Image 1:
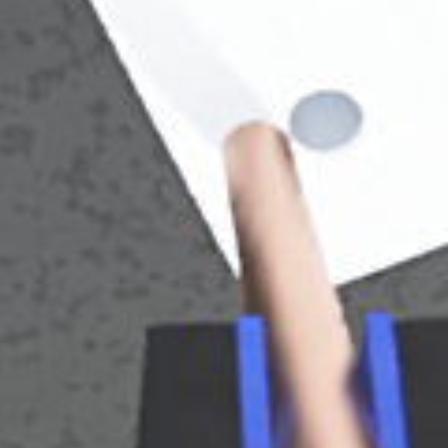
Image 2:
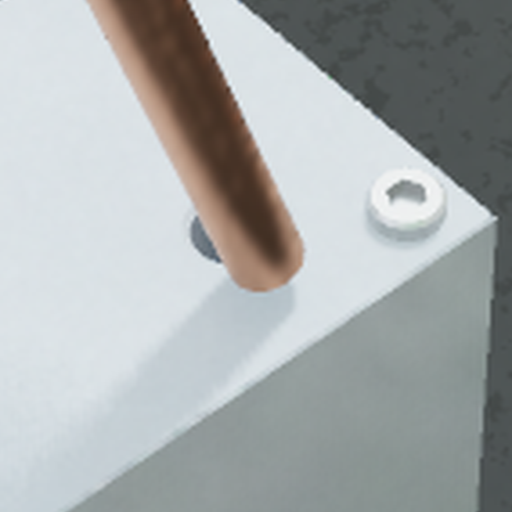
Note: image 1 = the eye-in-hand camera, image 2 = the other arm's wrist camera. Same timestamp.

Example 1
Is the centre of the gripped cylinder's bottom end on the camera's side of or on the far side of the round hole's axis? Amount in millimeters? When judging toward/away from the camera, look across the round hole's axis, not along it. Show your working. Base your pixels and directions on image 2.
Image 2: tip at [266, 257], round hole at [231, 226]
Image 1: tip at [256, 155], round hole at [325, 124]
Let g be the gap along the axis, d the offset away from image 2's camera, and s the offset to the right in image 2
s ≈ 2.8 mm
In image 2 it looks -2.7 mm out along the axis: 0.65 g + 0.76 d - 0.01 s = -2.7
In image 1 it looks -6.6 mm across the axis (right is positive): 0.9 d - 0.44 s = -6.6
Solving: g = 2.9 mm, d = -6.0 mm
Answer: Camera's side, 6.0 mm

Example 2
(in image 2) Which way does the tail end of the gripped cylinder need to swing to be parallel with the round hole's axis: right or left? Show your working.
Tip at [266, 257]
30 mm back along its center line: [155, 36]
If it were straight, that would be at [258, 1]
The difference has a component of 104.3 px left
At about 13.42 px/mm, that's 104.3 / 13.42 = 7.8 mm
Its tail end leans asin(7.8 / 30) = 15° that way, so its tip points right
Answer: Right

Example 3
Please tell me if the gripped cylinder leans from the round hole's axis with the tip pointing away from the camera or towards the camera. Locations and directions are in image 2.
Away
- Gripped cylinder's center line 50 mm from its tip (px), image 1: [311, 393]
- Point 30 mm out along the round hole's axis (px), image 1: [364, 331]
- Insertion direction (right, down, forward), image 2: [-0.02, 0.65, 0.76]
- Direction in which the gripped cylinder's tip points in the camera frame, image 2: [0.23, 0.56, 0.80]
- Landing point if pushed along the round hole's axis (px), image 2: [266, 279]
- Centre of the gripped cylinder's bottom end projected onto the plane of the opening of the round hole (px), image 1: [254, 137]

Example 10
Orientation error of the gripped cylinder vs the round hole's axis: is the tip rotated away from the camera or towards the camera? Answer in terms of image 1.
Away

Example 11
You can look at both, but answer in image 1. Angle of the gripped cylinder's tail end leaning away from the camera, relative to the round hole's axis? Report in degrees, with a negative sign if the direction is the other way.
-15
